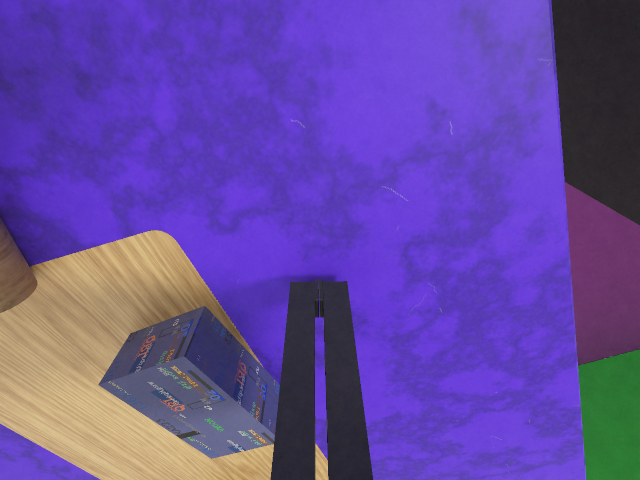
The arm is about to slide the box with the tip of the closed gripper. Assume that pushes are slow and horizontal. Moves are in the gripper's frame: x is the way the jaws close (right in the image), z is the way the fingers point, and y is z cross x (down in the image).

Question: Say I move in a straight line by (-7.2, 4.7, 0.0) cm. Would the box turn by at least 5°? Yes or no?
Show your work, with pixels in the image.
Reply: The push goes from (318, 288) to (196, 350).
In the image, it goes mostly left.
The center of mass is at (208, 389). Projected to the push's height, it's at (213, 371).
The push's line passes above the center of mass.
Pushing left, above the center of mass, turns it counterclockwise.
Answer: Yes
